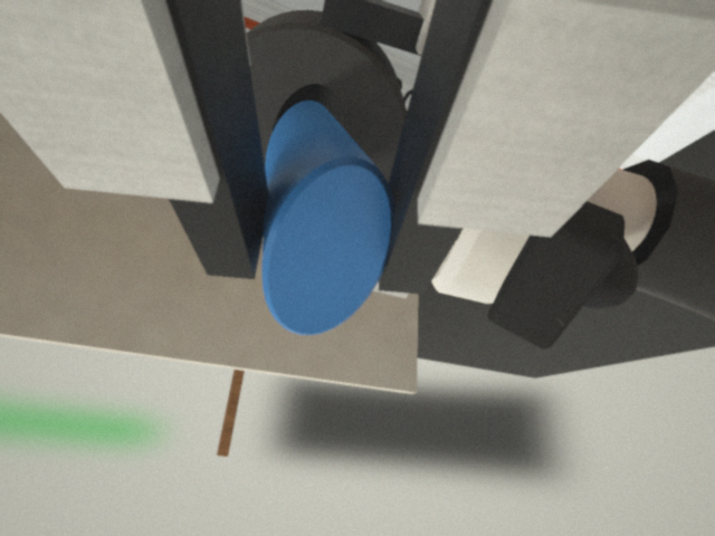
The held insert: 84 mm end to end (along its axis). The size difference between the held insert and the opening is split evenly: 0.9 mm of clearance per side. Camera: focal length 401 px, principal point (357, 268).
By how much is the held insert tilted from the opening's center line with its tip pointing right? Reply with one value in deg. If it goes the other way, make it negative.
-7
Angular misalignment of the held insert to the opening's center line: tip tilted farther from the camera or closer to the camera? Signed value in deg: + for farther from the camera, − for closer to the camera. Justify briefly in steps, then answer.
Tip at (300, 155)
50 mm back along its center line: (313, 200)
If it were straight, that would be at (279, 228)
The difference has a component of 33.7 px closer to the camera
At about 3.09 px/mm, that's 33.7 / 3.09 = 10.9 mm
Its rear end leans asin(10.9 / 50) = 13° that way, so its tip points farther from the camera
Answer: 13
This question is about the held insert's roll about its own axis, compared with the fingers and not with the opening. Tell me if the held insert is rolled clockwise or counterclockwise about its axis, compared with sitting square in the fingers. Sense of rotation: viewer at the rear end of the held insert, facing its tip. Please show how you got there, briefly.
Across its tip, its midline runs from (271, 146) to (328, 164)
Square in the fingers, that would run from (270, 153) to (329, 157)
So it's rolled about 13° clockwise
Answer: clockwise
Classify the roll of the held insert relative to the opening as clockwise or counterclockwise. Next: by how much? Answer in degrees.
counterclockwise, 3°
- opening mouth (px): (306, 138)
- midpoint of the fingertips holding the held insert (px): (321, 243)
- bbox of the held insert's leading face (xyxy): [268, 103, 332, 202]
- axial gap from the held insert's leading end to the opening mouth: 9.9 mm
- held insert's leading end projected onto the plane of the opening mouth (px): (303, 145)
